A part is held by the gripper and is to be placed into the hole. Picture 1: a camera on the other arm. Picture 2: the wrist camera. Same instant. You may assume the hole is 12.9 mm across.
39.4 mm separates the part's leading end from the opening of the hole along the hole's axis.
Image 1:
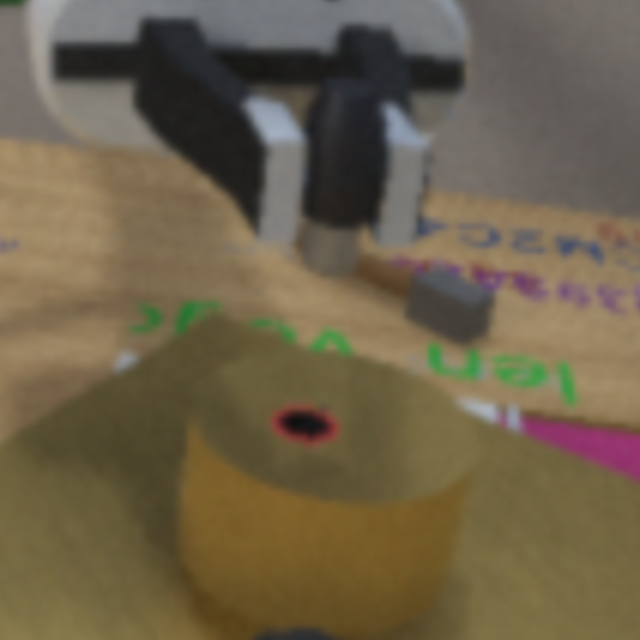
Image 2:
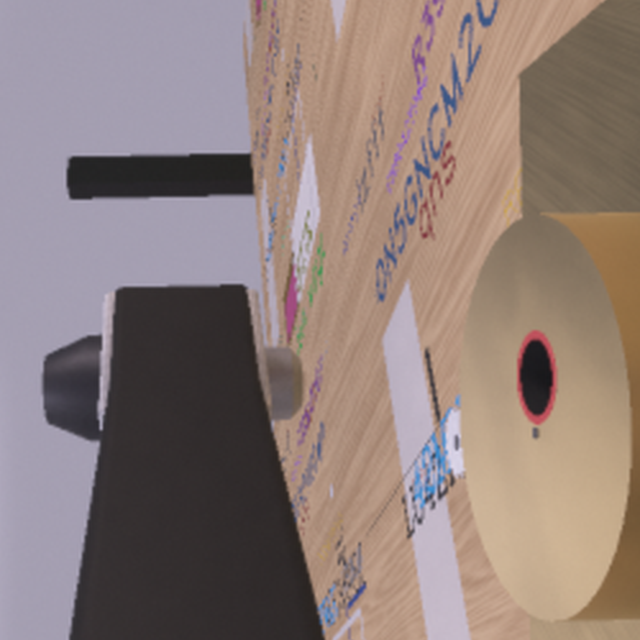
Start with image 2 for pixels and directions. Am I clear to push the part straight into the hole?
Yes. It's lined up and straight, so push it straight in.
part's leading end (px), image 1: [327, 269]
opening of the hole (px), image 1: [305, 424]
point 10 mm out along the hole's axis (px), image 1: [310, 386]
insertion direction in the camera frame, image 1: [-0.01, 0.86, 0.51]
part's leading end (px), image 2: [299, 383]
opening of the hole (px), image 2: [535, 377]
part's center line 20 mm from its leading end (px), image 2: [179, 386]
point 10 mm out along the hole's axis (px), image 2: [475, 378]
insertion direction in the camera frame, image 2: [1.00, -0.02, 0.01]
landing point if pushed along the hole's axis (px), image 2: [535, 377]
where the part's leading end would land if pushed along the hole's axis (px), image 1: [305, 424]
